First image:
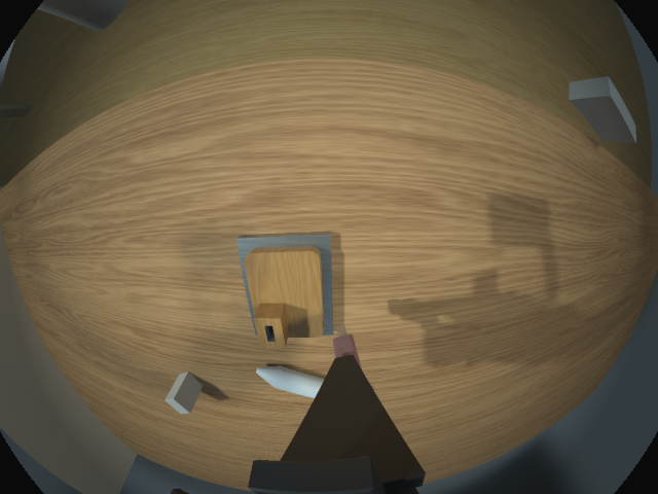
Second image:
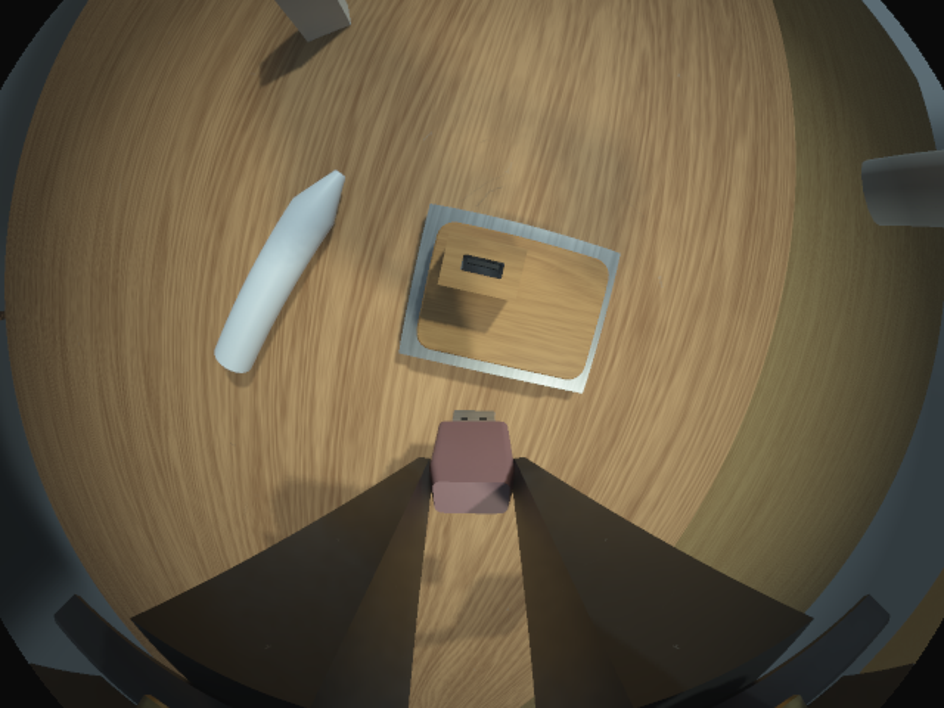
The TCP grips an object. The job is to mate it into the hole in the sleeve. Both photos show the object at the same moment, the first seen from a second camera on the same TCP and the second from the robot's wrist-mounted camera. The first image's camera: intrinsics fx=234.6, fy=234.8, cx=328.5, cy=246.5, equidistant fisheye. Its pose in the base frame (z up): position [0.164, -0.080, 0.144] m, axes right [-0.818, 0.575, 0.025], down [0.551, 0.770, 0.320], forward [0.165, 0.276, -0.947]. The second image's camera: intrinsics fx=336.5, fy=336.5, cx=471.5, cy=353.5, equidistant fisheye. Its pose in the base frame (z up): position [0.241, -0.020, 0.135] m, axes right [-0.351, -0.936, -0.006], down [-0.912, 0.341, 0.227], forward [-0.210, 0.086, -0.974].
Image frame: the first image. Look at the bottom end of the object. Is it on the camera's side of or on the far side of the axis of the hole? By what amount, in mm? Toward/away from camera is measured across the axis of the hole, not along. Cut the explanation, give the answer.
camera's side, 14.0 mm
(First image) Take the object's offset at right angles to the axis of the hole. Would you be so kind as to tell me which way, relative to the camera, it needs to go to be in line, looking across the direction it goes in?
Away from the camera
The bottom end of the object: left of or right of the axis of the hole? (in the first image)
right
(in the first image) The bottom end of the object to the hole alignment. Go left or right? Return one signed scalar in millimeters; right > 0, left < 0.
-41.3
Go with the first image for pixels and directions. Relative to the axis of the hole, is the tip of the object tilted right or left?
left
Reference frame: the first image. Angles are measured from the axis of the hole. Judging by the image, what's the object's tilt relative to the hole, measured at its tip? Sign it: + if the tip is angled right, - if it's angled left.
-3°
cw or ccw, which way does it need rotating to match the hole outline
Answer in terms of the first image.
cw
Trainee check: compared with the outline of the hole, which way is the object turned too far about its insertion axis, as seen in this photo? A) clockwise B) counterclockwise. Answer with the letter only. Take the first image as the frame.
B
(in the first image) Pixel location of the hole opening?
(270, 333)
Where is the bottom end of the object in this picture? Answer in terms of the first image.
(342, 333)
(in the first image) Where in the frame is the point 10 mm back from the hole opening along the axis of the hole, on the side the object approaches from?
(267, 344)
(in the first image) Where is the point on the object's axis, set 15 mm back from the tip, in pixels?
(346, 351)
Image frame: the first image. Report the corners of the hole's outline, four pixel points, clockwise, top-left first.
(264, 325), (272, 325), (275, 341), (267, 341)
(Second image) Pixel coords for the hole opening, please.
(482, 266)
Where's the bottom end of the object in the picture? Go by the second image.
(473, 416)
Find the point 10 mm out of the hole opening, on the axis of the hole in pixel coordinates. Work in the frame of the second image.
(483, 265)
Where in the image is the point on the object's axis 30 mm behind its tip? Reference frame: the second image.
(471, 478)
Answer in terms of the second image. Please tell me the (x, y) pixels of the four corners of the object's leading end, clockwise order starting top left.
(453, 409), (494, 410), (494, 423), (453, 423)
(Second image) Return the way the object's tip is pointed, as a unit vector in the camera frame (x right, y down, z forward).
[0.02, -0.28, 0.96]
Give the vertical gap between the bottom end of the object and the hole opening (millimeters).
8.9 mm
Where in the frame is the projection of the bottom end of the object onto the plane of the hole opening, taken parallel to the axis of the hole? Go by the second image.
(474, 405)
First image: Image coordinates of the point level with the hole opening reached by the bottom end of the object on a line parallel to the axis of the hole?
(341, 323)
